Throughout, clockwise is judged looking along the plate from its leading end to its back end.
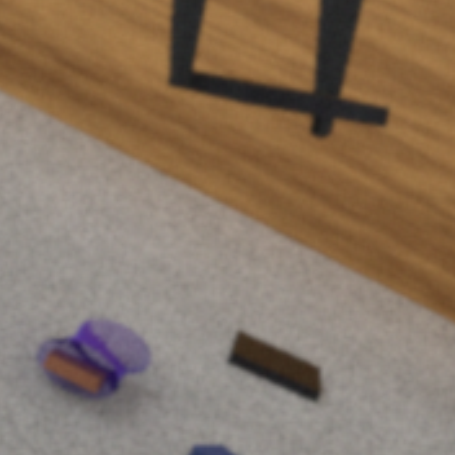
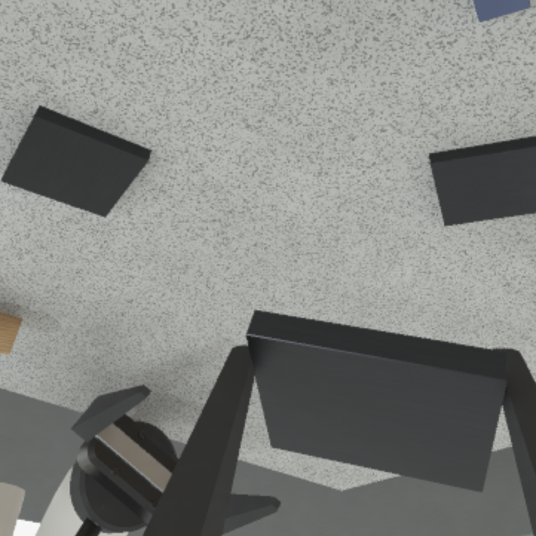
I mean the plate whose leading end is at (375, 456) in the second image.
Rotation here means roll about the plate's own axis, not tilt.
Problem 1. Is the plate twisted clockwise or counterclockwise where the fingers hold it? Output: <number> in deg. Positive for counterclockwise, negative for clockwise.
10.2
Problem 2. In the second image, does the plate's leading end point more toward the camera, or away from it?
away
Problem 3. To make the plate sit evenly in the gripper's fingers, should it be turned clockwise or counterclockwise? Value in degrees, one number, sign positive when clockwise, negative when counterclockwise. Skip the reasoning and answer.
10.2
